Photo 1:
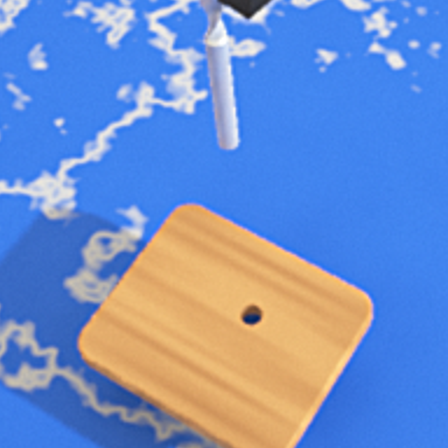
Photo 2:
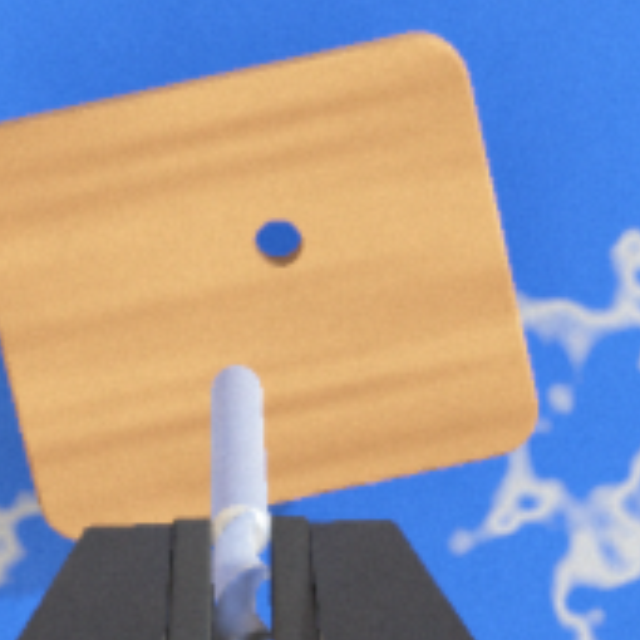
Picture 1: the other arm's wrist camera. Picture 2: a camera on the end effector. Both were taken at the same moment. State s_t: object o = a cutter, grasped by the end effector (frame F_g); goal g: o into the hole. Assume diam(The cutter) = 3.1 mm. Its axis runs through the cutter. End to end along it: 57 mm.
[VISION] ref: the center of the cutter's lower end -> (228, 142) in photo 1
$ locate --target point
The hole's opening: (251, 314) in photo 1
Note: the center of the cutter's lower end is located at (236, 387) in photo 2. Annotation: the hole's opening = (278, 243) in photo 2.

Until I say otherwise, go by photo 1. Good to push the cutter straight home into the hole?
No. Shift the cutter 4.7 mm closer to the camera. Then guide it straight in.
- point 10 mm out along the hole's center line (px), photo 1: (248, 289)
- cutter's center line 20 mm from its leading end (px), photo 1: (218, 60)
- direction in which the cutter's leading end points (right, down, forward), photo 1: [0.05, 0.60, 0.80]
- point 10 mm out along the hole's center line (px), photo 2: (281, 274)
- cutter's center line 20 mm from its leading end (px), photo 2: (238, 499)
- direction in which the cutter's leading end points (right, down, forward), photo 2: [0.01, -0.13, 0.99]
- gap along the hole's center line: 48.4 mm
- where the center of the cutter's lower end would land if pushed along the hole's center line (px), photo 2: (232, 211)
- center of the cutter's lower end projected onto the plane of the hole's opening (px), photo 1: (246, 291)
